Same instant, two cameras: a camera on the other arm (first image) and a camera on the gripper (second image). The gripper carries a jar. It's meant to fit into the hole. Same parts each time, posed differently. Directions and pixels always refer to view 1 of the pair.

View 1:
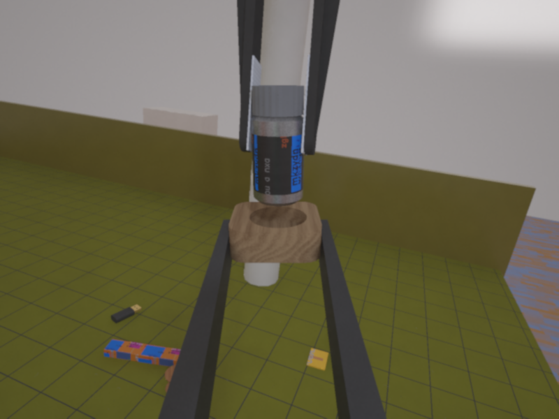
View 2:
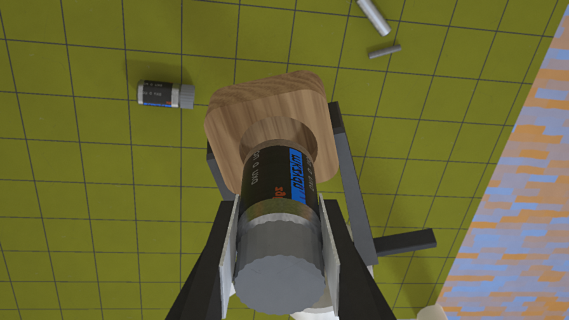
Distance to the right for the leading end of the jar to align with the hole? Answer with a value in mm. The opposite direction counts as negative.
0.0
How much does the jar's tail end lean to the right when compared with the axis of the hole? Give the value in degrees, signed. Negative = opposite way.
0
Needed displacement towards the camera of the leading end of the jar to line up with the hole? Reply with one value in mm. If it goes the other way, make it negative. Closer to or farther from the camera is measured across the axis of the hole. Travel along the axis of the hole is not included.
0.0

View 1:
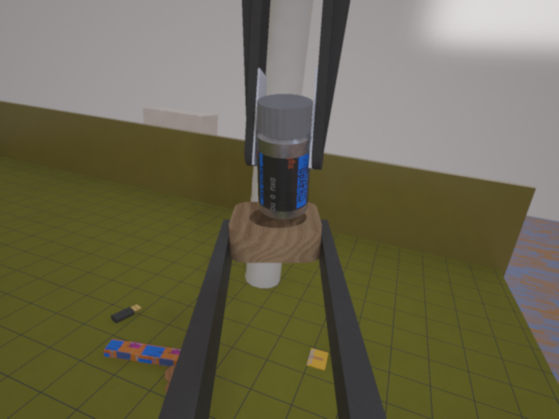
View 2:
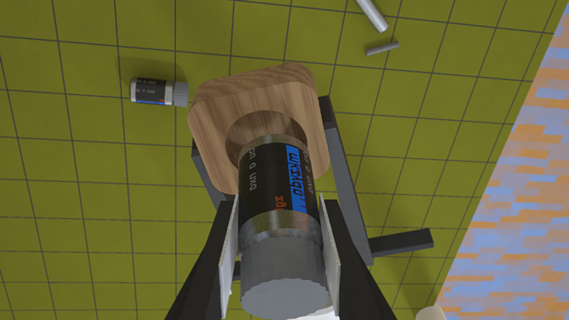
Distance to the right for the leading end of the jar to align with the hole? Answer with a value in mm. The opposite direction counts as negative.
-2.4
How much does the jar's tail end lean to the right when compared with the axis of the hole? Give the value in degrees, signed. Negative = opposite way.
+1
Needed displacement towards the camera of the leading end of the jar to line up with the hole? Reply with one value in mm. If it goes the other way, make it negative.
-1.3

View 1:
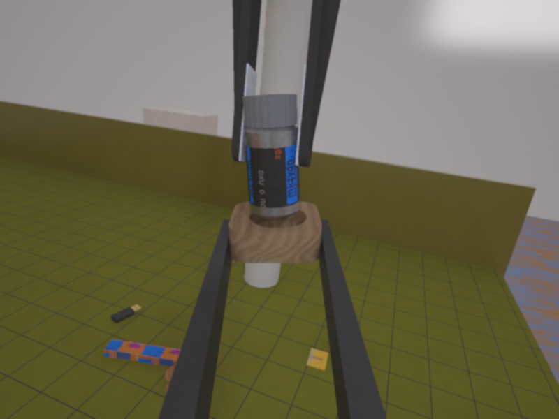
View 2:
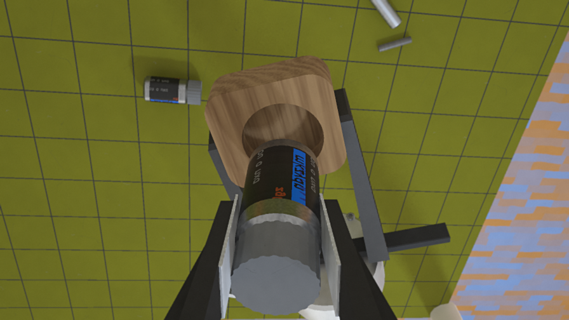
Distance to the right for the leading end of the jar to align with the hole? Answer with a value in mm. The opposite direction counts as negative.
+1.4
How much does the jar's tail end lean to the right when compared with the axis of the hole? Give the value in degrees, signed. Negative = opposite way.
-2
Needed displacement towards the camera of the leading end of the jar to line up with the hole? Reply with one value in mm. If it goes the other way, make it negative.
-6.6

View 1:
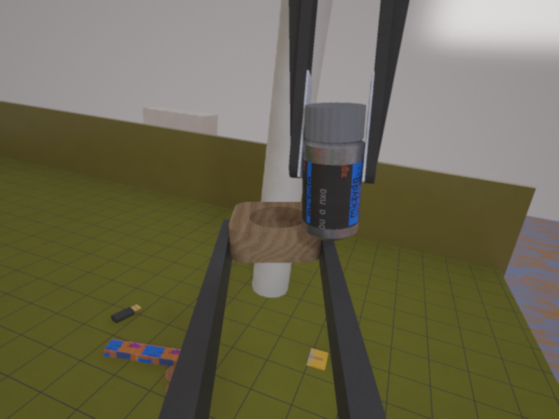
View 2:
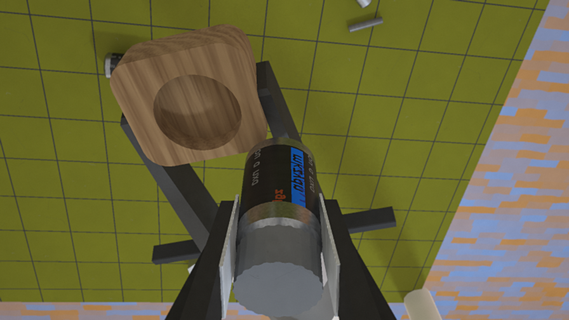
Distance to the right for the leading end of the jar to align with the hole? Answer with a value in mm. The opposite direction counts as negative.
-23.9
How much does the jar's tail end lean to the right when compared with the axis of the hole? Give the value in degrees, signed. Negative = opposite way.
-1
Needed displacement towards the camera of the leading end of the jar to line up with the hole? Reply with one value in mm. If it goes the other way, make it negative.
-21.3

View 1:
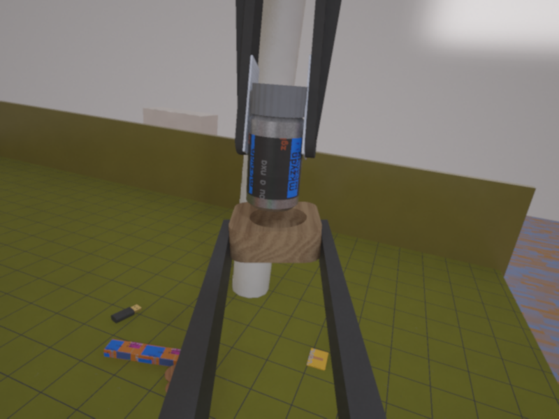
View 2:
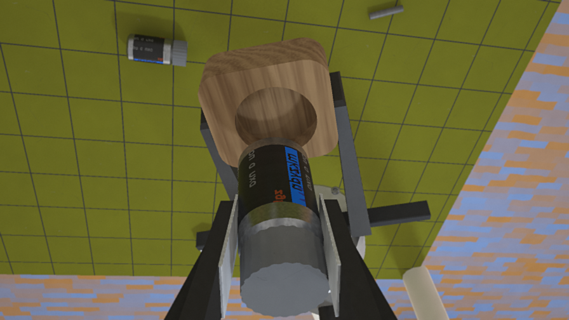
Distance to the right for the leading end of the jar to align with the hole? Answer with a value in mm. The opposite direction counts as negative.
+3.0
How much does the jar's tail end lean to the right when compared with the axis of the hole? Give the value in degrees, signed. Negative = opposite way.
+4
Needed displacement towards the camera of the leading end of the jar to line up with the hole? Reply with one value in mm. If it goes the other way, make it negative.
-9.2

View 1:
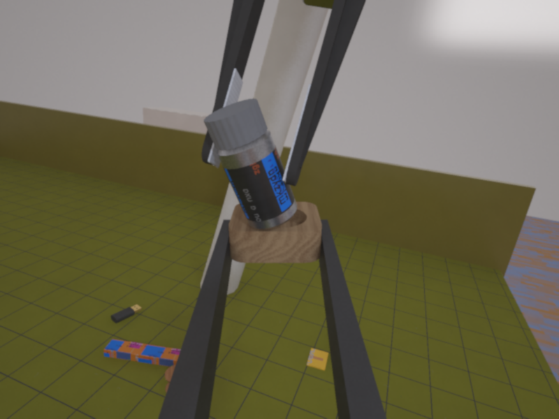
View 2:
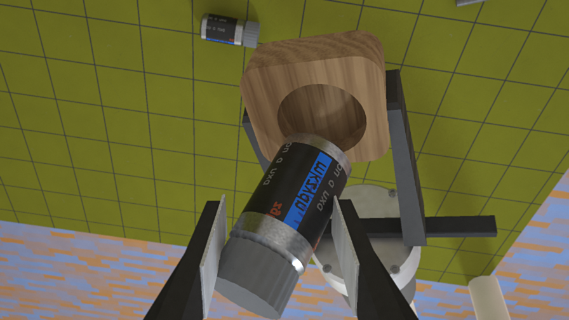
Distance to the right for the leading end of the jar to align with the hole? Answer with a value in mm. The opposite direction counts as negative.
+2.1
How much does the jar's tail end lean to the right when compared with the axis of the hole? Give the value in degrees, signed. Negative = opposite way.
-19
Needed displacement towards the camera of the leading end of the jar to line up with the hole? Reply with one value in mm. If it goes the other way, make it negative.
-9.9
